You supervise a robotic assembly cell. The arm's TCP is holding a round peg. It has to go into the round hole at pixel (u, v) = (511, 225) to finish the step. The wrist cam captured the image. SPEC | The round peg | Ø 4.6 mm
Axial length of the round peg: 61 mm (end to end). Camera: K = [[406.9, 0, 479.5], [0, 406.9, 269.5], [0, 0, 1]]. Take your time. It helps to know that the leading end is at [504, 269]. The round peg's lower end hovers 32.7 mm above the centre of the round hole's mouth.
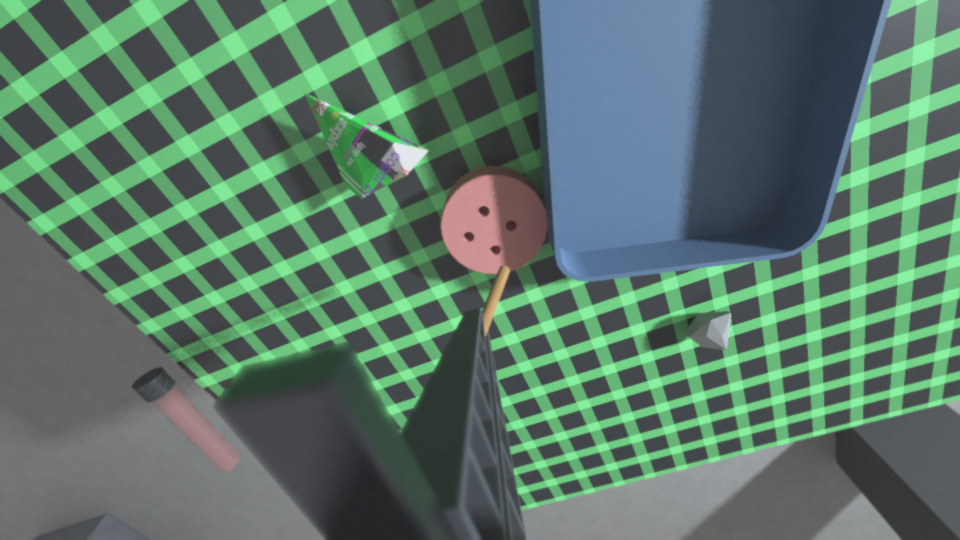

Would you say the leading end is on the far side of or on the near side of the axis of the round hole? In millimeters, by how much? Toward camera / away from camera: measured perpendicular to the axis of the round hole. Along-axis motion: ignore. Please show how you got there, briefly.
Leading end at [504, 269], round hole at [511, 225]
Gap along the axis ≈ 32.7 mm
Pushed straight in, it lands at [501, 235]
Its miss has a component of 8.6 px to the far side
Scale that way ≈ 1.92 px/mm
Offset = 8.6 / 1.92 = 4.5 mm
Answer: 4.5 mm to the far side
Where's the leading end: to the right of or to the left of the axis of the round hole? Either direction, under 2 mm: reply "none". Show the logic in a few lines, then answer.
Leading end at [504, 269], round hole at [511, 225]
Gap along the axis ≈ 32.7 mm
Pushed straight in, it lands at [501, 235]
Its miss has a component of 11.2 px left
Scale that way ≈ 2.1 px/mm
Offset = 11.2 / 2.1 = 5.3 mm
Answer: Left
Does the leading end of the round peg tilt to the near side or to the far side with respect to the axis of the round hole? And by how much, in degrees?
6° to the near side
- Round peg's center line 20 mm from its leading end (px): [492, 300]
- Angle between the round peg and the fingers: 18°
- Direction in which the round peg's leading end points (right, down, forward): [0.28, -0.60, 0.75]
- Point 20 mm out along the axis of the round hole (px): [514, 244]
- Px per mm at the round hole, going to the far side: 1.9
